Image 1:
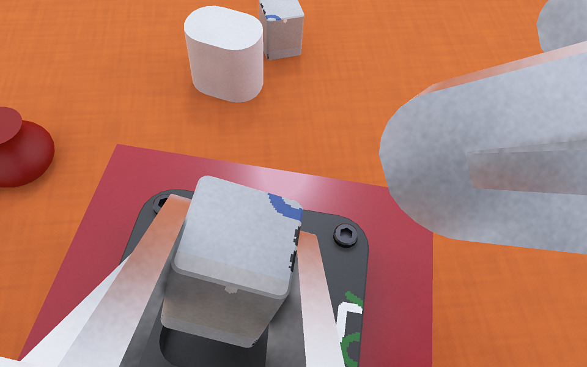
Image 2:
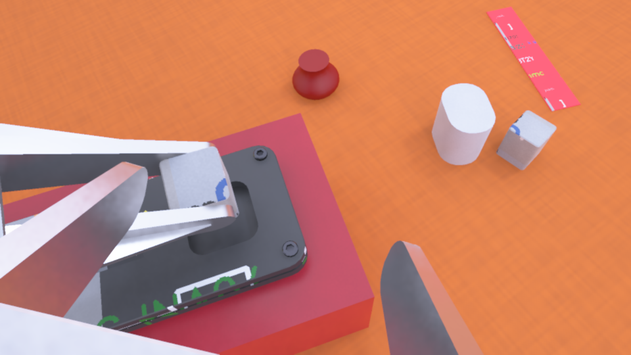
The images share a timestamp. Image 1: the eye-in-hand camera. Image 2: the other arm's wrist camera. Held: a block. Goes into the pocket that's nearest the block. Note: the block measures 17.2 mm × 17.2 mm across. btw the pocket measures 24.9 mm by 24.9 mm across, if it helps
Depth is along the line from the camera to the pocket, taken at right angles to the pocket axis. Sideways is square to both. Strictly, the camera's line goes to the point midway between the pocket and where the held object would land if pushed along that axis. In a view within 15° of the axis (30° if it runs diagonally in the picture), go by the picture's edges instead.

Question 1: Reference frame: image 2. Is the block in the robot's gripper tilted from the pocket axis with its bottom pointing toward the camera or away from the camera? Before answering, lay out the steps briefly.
Bottom at (209, 200)
20 mm back along its center line: (196, 182)
If it were straight, that would be at (188, 170)
The difference has a component of 12.5 px toward the camera
At about 2.75 px/mm, that's 12.5 / 2.75 = 4.5 mm
Its top leans asin(4.5 / 20) = 13° that way, so its bottom points away from the camera
Answer: Away
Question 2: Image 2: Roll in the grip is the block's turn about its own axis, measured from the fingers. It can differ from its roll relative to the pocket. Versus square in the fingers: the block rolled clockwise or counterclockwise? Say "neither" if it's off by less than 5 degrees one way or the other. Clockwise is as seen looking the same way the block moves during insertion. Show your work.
Across its bottom, its midline runs from (185, 207) to (232, 193)
Square in the fingers, that would run from (185, 207) to (232, 193)
So it's rolled about 0°
Answer: neither
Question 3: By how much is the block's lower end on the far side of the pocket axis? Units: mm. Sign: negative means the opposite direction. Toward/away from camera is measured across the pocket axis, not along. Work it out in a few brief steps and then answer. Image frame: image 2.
Image 2: bottom at (209, 200), pocket at (219, 216)
Image 1: bottom at (218, 293), pocket at (231, 310)
Let g be the gap along the axis, d the offset away from image 2's camera, and s the offset to the right in image 2
s ≈ 0.0 mm
In image 2 it looks 6.4 mm out along the axis: 0.5 g + 0.87 d = 6.4
In image 1 it looks -1.9 mm across the axis (right is positive): -1.0 d + 0.07 s = -1.9
Solving: g = 9.5 mm, d = 1.9 mm
Answer: 1.9
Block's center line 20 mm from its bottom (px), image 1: (238, 242)
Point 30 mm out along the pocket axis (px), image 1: (220, 240)
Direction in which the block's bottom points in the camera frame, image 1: [-0.27, 0.56, 0.78]
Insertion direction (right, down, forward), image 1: [-0.04, 0.56, 0.83]
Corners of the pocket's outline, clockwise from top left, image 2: (180, 198), (245, 177), (261, 235), (191, 259)
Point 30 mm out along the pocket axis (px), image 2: (191, 174)
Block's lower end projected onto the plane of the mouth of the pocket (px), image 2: (216, 212)
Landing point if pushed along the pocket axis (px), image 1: (222, 311)
